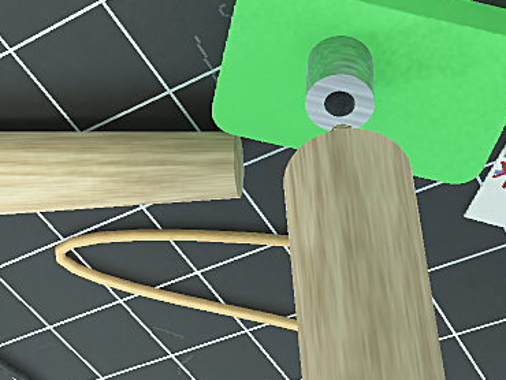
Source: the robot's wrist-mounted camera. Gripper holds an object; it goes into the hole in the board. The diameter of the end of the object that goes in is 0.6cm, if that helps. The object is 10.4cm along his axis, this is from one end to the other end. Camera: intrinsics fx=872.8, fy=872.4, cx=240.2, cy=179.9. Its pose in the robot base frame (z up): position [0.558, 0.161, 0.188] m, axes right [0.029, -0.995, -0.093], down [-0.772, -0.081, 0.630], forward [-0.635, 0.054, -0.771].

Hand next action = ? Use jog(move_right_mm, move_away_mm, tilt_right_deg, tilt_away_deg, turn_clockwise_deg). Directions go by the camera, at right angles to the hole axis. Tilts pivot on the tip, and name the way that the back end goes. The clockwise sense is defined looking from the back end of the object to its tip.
jog(-0.5, 2.3, -4, 2, 0)
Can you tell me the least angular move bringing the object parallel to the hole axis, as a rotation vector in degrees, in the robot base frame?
[-4, -2, 0]
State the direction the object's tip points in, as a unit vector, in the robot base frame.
[-0.04, 0.07, -1.00]
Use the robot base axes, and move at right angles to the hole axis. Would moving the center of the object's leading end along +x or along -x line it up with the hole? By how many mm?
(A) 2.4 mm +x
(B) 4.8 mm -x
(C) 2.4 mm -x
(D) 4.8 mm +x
C
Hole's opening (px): (339, 104)
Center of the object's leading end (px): (341, 135)
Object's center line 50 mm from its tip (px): (364, 315)
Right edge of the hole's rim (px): (355, 104)
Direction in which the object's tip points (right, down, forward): [0.02, -0.61, 0.80]
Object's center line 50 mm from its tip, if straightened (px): (340, 322)
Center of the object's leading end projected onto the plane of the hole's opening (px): (342, 95)
